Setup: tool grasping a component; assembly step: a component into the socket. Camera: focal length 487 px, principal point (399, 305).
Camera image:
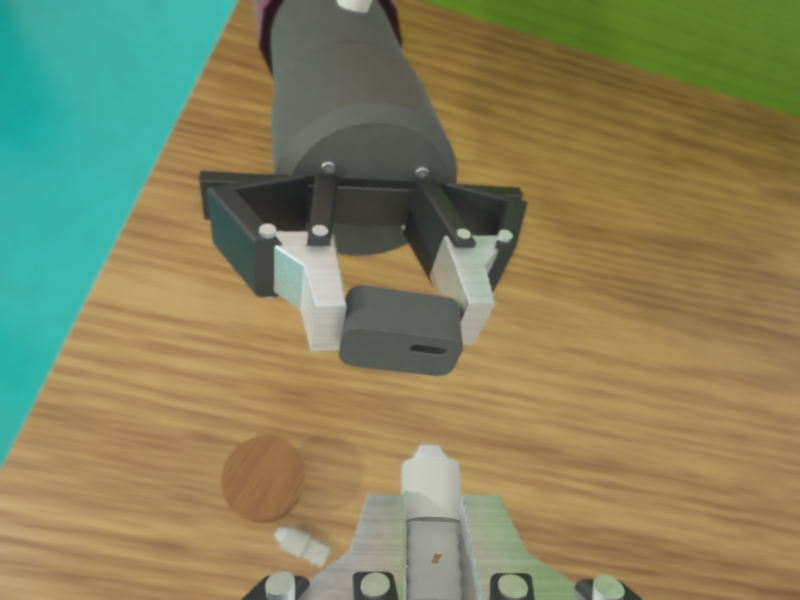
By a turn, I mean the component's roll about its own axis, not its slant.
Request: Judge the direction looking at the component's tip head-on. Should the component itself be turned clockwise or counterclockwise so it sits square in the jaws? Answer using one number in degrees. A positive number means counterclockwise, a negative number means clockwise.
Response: -3

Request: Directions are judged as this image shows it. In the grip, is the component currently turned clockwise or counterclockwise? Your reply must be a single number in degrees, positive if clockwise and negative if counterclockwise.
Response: 3
